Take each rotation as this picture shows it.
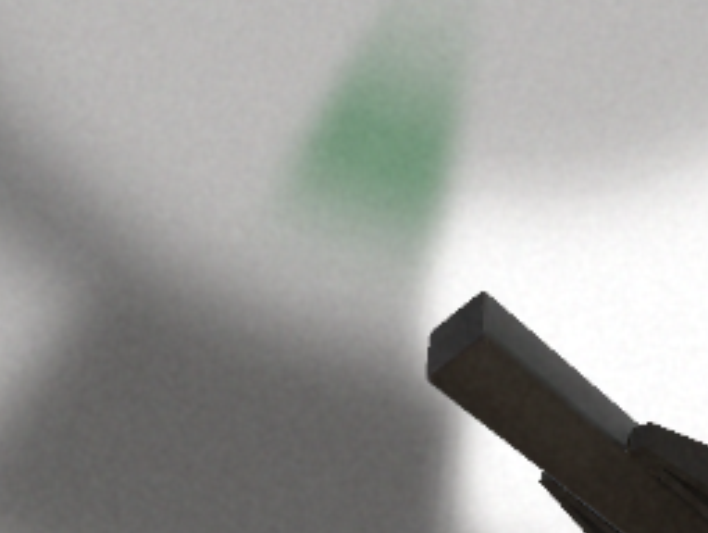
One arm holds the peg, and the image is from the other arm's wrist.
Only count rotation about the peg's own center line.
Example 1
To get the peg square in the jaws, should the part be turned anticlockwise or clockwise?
Clockwise

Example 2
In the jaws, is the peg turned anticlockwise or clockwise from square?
Anticlockwise

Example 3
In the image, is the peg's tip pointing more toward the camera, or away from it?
Toward
